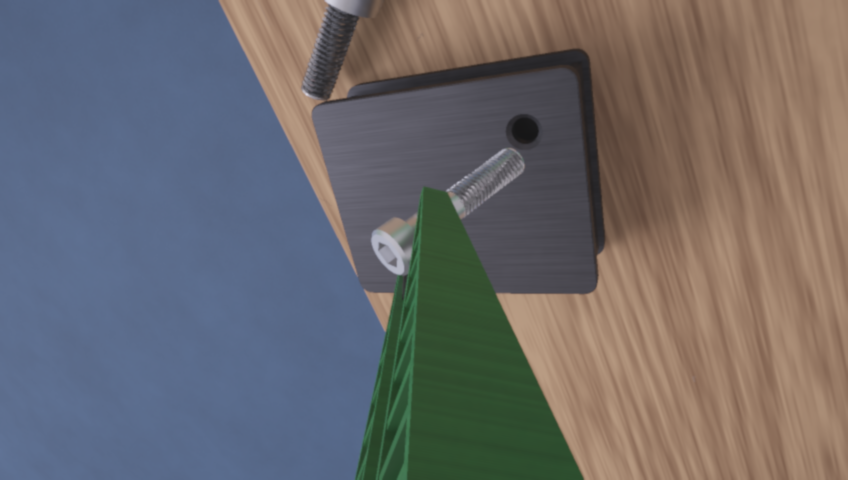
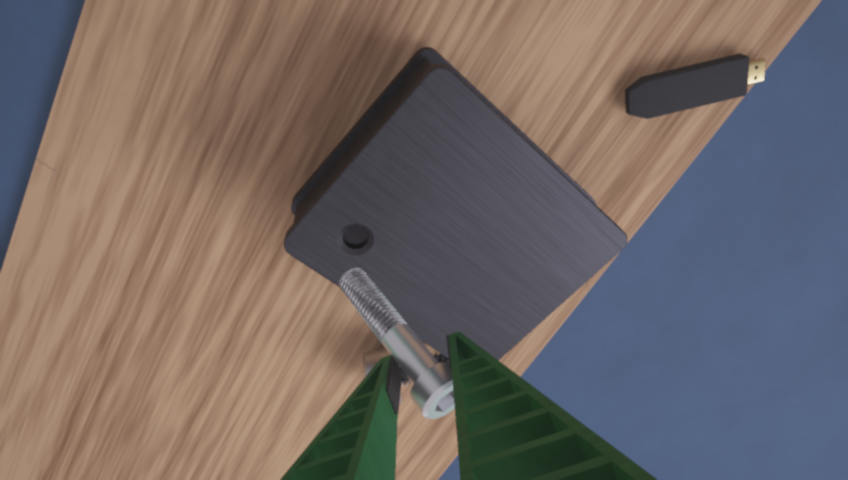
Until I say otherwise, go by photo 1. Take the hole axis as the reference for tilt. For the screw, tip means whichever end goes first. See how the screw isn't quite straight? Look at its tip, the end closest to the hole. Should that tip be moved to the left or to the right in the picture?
Left

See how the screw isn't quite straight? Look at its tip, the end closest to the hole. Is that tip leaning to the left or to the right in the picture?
Right

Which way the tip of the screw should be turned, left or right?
It should be turned to the left.

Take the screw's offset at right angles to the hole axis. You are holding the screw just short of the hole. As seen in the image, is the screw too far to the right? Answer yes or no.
Yes

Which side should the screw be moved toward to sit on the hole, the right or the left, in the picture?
left

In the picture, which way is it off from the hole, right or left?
right

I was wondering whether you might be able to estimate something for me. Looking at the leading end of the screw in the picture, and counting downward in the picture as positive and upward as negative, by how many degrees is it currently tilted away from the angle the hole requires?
-15°

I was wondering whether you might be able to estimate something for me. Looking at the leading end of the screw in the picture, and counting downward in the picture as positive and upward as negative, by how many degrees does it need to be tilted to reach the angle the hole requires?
+15°
